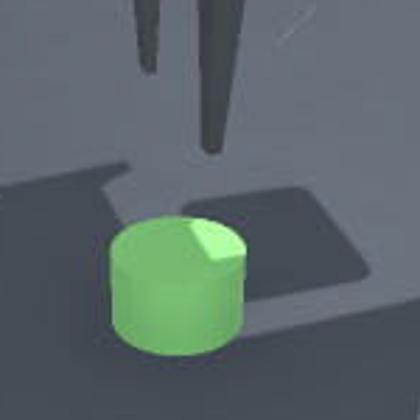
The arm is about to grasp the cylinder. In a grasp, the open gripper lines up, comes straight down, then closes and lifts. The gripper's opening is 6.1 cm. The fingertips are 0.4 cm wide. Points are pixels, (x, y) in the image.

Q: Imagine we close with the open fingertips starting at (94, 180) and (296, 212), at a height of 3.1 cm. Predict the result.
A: The fingers miss it, and close on air.
